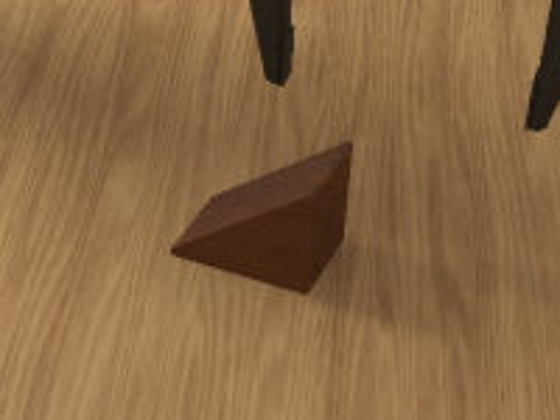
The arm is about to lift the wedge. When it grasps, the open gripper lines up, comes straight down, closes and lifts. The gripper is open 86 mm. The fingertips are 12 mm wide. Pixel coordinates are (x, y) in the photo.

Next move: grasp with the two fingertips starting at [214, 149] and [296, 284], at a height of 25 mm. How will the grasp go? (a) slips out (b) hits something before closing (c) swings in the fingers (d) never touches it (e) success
a
